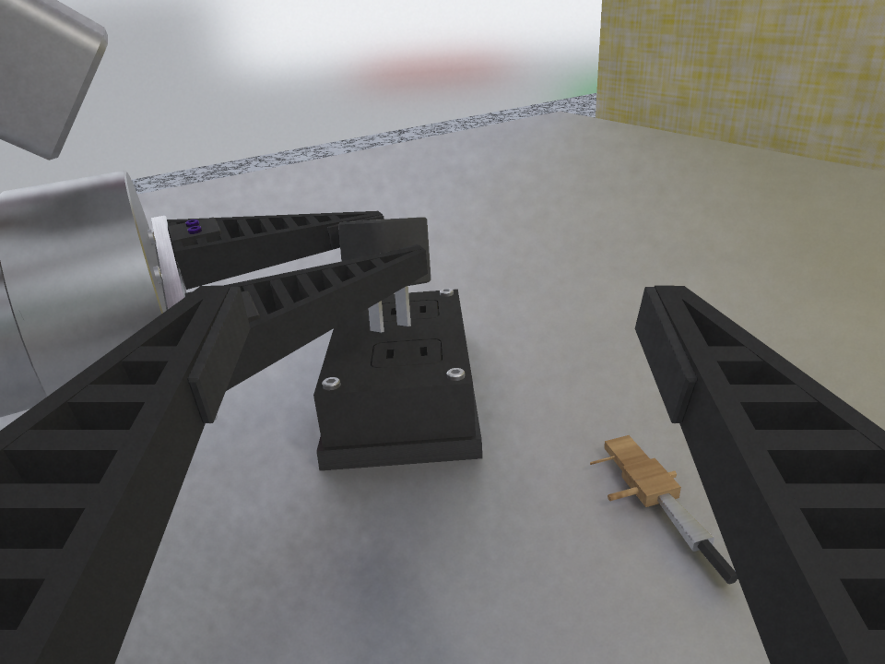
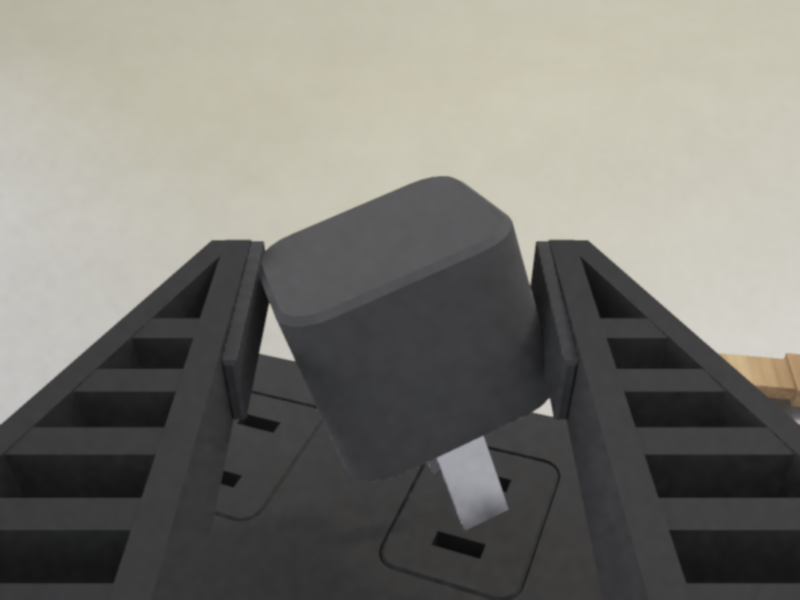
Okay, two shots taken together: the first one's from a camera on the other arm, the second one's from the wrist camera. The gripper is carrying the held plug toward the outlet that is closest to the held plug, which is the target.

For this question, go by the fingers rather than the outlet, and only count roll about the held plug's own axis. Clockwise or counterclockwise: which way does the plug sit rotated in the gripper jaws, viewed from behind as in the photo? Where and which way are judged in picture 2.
Counterclockwise
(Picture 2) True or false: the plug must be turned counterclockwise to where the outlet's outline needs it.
False
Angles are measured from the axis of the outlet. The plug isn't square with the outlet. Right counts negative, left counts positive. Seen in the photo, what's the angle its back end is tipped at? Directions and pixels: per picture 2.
12.6°
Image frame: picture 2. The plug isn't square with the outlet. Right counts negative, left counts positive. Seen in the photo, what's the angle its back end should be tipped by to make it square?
-12.6°
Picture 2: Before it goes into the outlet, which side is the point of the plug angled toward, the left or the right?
It's angled toward the right.
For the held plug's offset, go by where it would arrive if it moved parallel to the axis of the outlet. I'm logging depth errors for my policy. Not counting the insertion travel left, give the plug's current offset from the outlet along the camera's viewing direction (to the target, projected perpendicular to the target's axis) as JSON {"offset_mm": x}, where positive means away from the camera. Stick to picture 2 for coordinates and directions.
{"offset_mm": -5.1}
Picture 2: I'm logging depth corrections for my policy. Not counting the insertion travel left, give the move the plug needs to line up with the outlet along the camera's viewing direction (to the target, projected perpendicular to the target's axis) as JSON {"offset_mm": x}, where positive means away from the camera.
{"offset_mm": 5.1}
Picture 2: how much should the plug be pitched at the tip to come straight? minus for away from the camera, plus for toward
-5.8°
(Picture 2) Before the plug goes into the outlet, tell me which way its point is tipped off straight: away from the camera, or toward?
Toward
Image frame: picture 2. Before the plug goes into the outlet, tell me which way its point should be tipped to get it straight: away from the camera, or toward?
Away
